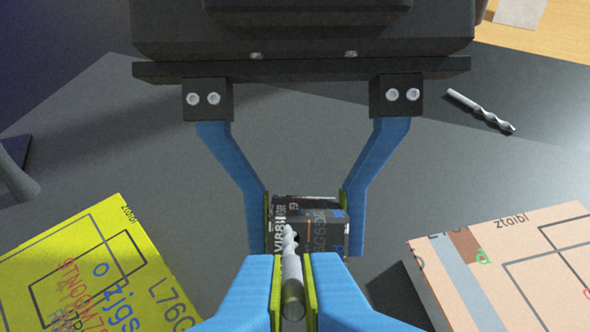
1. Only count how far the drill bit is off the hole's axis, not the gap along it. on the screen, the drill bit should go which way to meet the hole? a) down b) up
a
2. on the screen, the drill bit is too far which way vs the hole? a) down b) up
b
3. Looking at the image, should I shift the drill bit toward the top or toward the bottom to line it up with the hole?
Shift it toward the bottom of the image.
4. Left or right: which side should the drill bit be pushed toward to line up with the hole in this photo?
right
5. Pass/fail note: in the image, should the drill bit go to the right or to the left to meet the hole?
To the right
